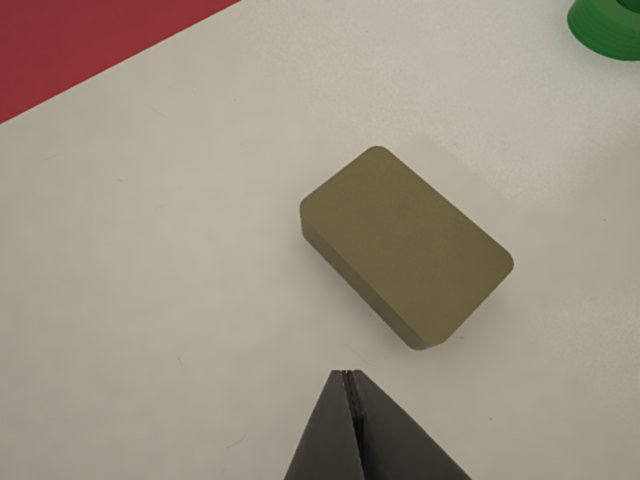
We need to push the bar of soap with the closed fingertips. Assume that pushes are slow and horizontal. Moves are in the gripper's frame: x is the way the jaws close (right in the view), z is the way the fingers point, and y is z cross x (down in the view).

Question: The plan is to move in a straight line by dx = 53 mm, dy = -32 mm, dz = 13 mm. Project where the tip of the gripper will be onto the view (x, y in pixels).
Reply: [472, 298]

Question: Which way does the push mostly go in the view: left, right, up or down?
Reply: right

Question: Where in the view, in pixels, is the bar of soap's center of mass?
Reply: [397, 244]

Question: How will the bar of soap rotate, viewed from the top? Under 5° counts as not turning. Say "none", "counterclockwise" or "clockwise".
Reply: counterclockwise
